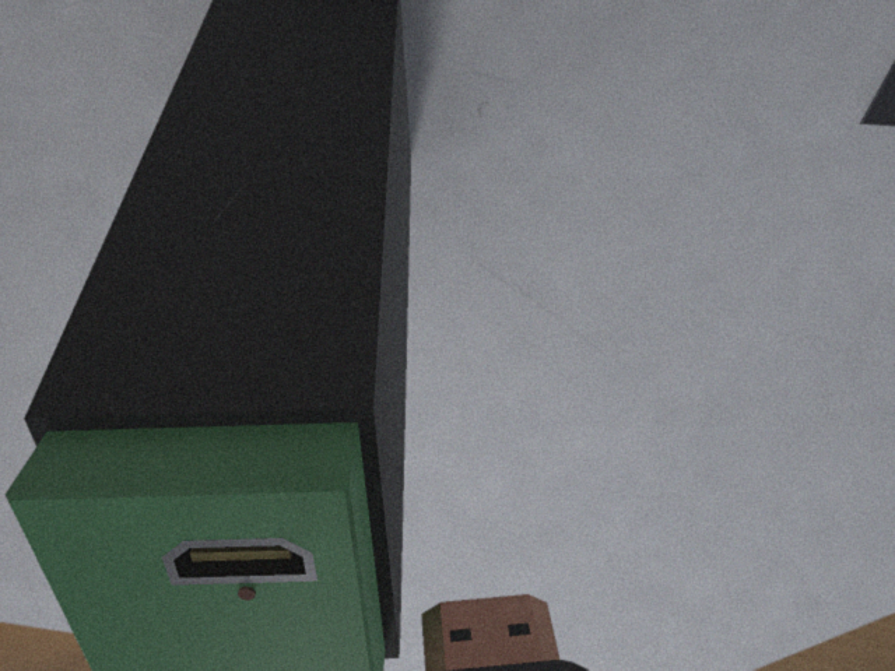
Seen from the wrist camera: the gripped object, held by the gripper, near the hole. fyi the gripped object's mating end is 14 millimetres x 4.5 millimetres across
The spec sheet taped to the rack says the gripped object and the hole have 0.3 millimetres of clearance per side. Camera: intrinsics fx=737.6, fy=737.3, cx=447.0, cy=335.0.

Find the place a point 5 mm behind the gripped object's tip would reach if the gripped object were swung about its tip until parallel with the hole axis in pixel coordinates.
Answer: (486, 649)
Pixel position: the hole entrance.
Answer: (238, 561)
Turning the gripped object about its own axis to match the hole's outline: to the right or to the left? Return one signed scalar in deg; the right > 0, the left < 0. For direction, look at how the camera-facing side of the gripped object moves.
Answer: -0.3
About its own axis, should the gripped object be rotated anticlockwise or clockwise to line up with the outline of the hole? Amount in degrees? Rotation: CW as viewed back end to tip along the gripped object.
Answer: Anticlockwise, 0.3°
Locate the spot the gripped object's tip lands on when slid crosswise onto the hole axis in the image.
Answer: (230, 591)
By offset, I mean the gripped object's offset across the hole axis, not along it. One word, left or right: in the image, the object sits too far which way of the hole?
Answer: right
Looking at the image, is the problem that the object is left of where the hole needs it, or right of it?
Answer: It's right of it.
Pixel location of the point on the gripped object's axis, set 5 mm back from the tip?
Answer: (490, 650)
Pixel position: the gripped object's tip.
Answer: (484, 608)
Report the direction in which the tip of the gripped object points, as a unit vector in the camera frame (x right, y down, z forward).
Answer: [-0.09, -0.59, 0.80]
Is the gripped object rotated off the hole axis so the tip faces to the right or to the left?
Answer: Left
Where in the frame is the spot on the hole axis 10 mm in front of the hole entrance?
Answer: (216, 641)
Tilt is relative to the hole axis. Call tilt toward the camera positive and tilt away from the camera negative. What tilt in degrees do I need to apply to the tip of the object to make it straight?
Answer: -2.7°
